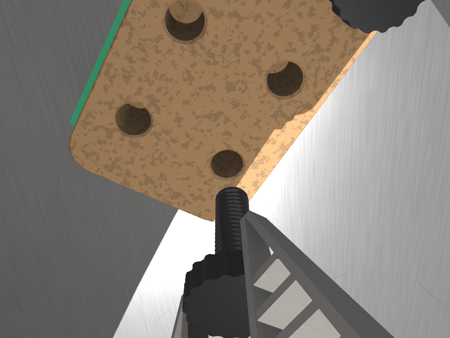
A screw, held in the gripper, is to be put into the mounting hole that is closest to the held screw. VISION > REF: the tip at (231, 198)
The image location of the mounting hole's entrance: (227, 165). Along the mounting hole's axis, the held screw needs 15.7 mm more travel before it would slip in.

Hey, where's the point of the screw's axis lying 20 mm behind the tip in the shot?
(234, 263)
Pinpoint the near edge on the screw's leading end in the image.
(230, 186)
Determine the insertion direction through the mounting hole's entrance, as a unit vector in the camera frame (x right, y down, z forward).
[-0.07, -0.53, 0.84]
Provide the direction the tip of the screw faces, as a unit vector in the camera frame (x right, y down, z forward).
[-0.01, -0.59, 0.81]
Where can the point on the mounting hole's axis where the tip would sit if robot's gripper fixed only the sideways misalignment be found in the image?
(231, 199)
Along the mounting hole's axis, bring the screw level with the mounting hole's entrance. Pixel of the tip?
(227, 164)
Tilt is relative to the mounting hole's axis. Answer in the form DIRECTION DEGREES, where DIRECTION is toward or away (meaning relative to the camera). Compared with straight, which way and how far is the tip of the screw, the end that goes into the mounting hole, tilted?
toward 4
